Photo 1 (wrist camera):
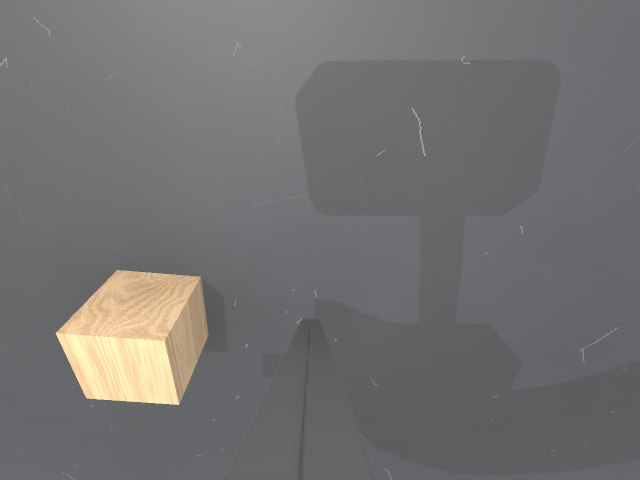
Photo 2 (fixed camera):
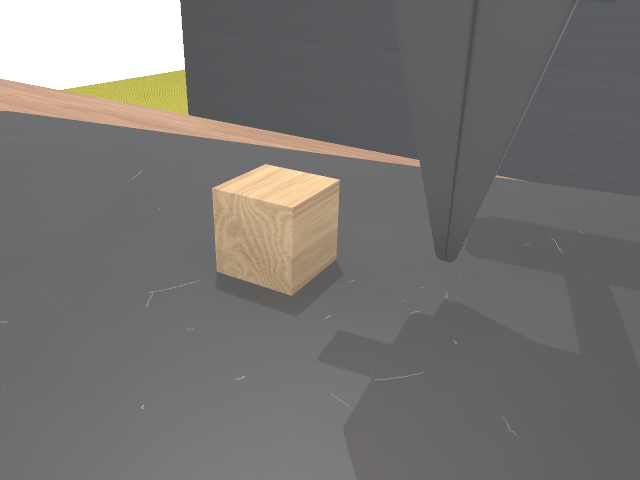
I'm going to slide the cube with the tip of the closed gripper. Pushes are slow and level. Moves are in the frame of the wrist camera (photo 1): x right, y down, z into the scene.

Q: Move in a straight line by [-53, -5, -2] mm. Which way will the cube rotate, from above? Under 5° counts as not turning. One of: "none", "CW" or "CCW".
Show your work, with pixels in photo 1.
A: The push goes from [311, 324] to [166, 310].
In photo 1, it goes mostly left.
The center of mass is at [146, 334].
The push's line passes above the center of mass.
Pushing left, above the center of mass, turns it counterclockwise.
Answer: CCW
